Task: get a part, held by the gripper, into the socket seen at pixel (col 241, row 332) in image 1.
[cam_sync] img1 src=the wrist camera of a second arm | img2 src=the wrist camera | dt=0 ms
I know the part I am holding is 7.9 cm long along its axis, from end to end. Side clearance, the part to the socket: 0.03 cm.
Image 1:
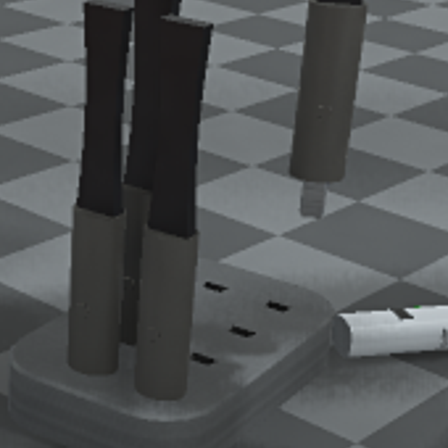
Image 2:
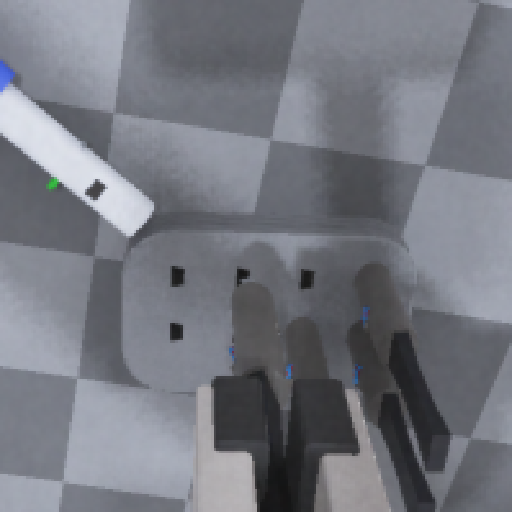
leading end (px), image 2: (250,286)
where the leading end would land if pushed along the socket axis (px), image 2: (243,232)
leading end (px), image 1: (311,215)
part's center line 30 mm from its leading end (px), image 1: (330,62)
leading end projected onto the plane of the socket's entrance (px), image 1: (294,348)
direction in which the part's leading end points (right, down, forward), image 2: [0.03, -0.52, 0.85]
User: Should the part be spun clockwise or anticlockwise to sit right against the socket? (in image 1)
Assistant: clockwise
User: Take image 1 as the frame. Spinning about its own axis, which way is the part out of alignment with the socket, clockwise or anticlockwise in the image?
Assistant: It's out anticlockwise.
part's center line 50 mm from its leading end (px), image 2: (267,421)
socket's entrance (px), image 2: (242,278)
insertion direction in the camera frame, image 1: [-0.04, 0.86, 0.51]
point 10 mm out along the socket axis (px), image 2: (244,296)
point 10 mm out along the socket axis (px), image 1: (245,288)
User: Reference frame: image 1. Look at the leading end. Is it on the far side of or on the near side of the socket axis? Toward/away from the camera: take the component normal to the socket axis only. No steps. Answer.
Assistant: near side
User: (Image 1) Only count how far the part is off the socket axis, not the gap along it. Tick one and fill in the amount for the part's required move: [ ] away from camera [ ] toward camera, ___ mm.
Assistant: Away from camera, 4.9 mm
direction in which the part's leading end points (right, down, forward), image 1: [-0.04, 0.86, 0.51]
